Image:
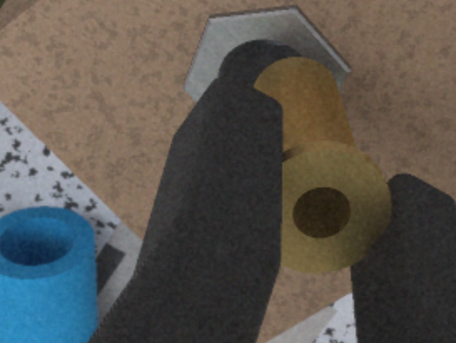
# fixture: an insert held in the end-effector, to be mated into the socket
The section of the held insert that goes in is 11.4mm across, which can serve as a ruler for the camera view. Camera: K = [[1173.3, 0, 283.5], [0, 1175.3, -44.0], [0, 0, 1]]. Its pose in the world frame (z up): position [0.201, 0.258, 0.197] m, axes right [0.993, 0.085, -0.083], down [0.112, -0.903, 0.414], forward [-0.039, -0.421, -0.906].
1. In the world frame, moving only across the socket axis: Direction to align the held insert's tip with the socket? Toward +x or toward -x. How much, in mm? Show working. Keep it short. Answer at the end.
Move to the right ≈ -4.2 mm, along [1.00, -0.06, 0.00]
Move further from the camera ≈ 1.3 mm, along [-0.06, -1.00, 0.00]
x: -4.2 × 1.0 + 1.3 × -0.06 = -4.3 mm
So: -x, 4.3 mm
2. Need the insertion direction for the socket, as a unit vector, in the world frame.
[0.00, 0.00, -1.00]
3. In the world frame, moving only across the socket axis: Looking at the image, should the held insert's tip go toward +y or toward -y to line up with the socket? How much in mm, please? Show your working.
Move to the right ≈ -4.2 mm, along [1.00, -0.06, 0.00]
Move further from the camera ≈ 1.3 mm, along [-0.06, -1.00, 0.00]
y: -4.2 × -0.06 + 1.3 × -1.0 = -1.0 mm
So: -y, 1.0 mm
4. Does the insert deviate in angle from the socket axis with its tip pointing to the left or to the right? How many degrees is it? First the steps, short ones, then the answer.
Tip at [295, 96]
20 mm back along its center line: [313, 175]
If it were straight, that would be at [282, 187]
The difference has a component of 28.4 px to the right
At about 8.7 px/mm, that's 28.4 / 8.7 = 3.3 mm
Its tail end leans asin(3.3 / 20) = 9° that way, so its tip points to the left
So: left, 9 degrees
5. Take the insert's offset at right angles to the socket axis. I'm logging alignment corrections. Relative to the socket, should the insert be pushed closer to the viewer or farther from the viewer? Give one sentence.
It should be pushed farther from the viewer.
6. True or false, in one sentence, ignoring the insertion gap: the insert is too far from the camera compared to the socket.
False, it is not too far from the camera.
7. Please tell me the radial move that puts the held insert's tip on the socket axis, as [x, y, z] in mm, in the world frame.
[-4.3, -1.0, 0.0]
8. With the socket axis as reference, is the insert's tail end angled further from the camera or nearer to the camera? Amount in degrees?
nearer, 6 degrees
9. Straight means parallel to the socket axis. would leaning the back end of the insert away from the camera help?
yes
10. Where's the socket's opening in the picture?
[265, 81]
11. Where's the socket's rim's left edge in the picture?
[218, 73]
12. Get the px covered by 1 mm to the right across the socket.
7.4
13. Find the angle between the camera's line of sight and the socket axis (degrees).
31 degrees
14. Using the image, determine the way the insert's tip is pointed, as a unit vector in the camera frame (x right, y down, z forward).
[-0.10, -0.34, 0.94]
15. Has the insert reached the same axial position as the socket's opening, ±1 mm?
no
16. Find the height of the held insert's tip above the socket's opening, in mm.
4.7 mm
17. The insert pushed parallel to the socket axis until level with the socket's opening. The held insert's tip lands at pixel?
[297, 78]
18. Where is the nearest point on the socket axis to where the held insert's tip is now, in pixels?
[261, 99]
